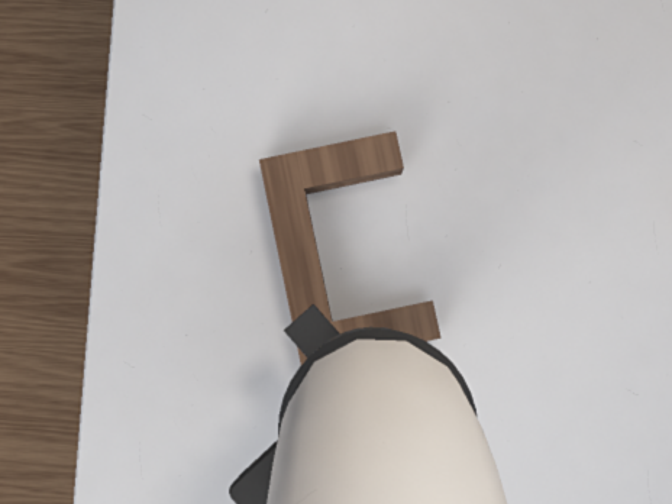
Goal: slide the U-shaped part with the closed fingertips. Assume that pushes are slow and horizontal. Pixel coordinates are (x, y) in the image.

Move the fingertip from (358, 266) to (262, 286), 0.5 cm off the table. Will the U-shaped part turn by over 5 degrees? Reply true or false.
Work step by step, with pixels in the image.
In the image, it goes mostly left.
The center of mass is at (333, 253).
The push's line passes below the center of mass.
Pushing left, below the center of mass, turns it clockwise.
Answer: true
